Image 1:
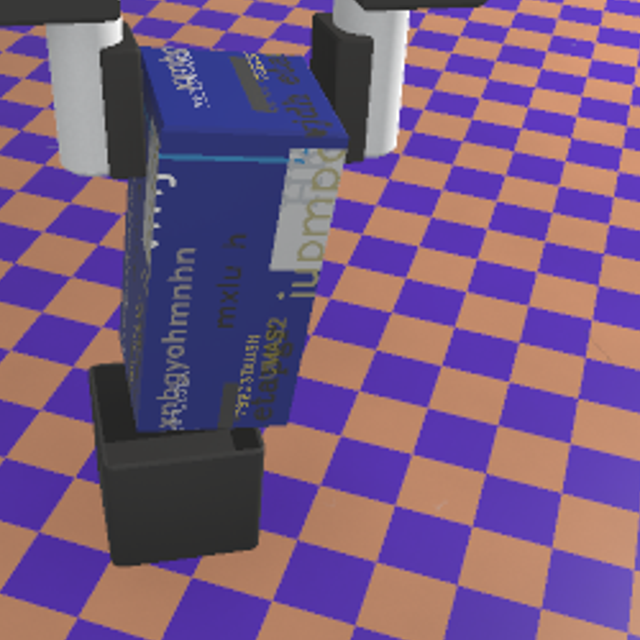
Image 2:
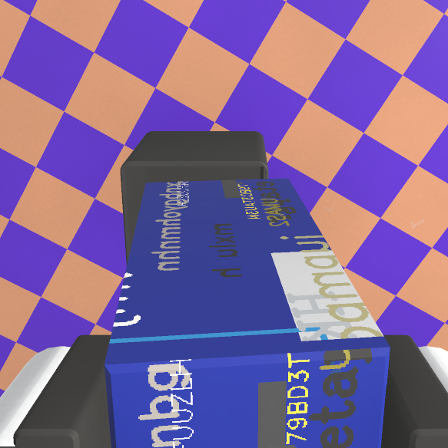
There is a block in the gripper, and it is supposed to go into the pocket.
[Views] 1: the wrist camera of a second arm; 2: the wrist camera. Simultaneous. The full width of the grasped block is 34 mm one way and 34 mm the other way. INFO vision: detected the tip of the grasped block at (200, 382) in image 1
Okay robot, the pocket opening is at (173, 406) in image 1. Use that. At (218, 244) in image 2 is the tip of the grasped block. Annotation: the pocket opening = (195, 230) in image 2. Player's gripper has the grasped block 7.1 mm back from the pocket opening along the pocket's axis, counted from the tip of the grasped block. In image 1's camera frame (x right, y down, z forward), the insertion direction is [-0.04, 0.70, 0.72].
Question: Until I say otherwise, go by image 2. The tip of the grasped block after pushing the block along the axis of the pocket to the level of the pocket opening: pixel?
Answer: (220, 233)
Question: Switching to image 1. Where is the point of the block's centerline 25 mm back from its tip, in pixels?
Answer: (211, 293)
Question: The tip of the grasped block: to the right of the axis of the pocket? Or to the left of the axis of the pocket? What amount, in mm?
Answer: 6 mm right
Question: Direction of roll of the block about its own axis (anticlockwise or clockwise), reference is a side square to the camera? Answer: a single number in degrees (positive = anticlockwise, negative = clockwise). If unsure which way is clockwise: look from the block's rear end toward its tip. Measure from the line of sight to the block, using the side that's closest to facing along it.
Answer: 15
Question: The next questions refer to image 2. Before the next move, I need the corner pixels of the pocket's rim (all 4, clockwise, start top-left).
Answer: (124, 166), (263, 166), (262, 290), (132, 290)
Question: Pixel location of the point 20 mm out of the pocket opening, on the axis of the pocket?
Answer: (188, 265)
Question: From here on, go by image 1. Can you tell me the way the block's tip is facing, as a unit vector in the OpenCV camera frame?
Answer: [-0.14, 0.71, 0.69]
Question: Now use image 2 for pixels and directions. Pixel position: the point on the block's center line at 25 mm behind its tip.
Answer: (225, 294)
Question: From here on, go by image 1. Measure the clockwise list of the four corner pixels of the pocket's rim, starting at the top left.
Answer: (92, 367), (231, 353), (260, 447), (107, 465)
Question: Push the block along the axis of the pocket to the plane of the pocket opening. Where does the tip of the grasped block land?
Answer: (200, 405)
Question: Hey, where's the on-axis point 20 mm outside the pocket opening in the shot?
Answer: (171, 339)
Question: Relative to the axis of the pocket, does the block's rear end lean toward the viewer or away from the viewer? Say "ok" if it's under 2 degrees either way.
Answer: ok
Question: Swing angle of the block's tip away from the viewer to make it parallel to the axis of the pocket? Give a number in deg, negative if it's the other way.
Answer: 1
